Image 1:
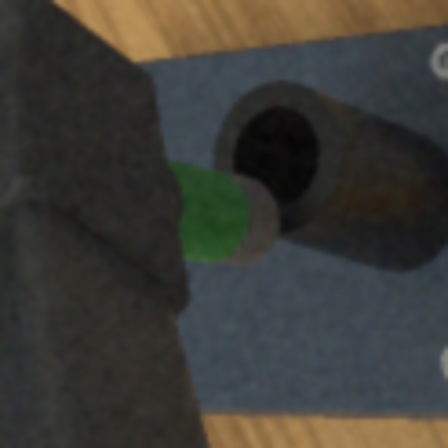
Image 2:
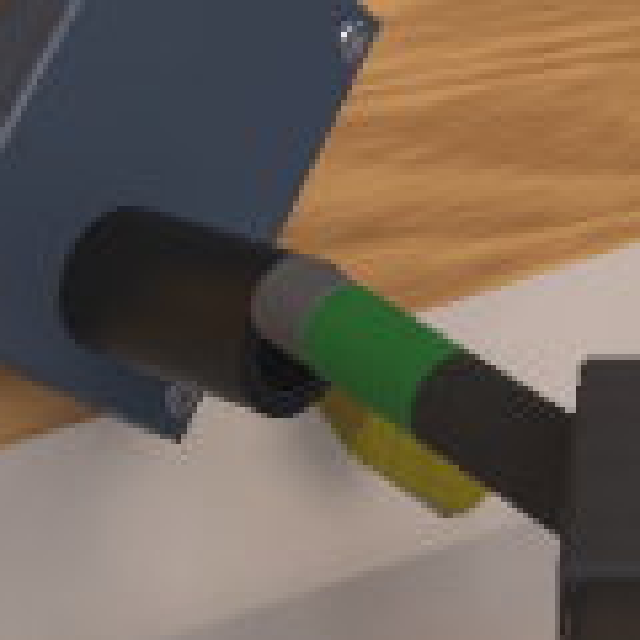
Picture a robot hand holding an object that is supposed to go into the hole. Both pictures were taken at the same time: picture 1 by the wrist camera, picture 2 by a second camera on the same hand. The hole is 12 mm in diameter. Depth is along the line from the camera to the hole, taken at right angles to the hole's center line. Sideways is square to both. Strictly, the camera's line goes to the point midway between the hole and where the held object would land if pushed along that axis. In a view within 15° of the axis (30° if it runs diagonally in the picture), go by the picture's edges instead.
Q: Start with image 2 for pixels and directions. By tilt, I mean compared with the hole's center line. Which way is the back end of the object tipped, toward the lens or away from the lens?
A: Toward the lens

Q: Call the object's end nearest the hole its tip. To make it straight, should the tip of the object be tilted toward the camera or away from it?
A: The tip should be tilted 7° toward the camera.

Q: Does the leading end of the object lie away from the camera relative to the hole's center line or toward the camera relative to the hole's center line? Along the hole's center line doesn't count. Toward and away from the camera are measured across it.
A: toward

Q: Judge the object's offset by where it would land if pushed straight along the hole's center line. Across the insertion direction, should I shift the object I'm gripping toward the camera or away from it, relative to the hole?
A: I should shift it away from the camera.

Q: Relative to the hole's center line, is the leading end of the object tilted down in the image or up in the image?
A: up

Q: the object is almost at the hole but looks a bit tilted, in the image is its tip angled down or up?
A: its tip is angled up.

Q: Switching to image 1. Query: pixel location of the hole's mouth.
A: (275, 156)

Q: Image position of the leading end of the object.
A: (242, 221)

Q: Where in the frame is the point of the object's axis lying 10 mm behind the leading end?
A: (208, 215)

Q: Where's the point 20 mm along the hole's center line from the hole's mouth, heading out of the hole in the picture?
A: (178, 122)

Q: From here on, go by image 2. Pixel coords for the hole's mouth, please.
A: (298, 338)

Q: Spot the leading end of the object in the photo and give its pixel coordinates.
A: (286, 294)

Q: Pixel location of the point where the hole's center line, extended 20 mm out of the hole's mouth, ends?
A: (437, 385)

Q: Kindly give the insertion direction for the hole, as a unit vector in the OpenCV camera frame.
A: [-0.83, -0.15, 0.54]

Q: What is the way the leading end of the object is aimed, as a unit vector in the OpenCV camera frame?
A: [-0.70, -0.27, 0.66]

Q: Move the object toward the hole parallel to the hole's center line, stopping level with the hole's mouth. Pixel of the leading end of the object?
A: (270, 289)

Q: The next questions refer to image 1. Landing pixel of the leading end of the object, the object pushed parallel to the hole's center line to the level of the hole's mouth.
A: (253, 225)

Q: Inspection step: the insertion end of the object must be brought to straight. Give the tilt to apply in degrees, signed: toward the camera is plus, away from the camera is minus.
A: 12°

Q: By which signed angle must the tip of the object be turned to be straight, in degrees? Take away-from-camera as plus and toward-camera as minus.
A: -12°

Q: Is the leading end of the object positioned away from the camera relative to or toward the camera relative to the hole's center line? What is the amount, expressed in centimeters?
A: 0.05 cm away

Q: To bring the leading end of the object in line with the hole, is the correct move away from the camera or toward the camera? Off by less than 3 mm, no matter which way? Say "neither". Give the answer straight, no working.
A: neither
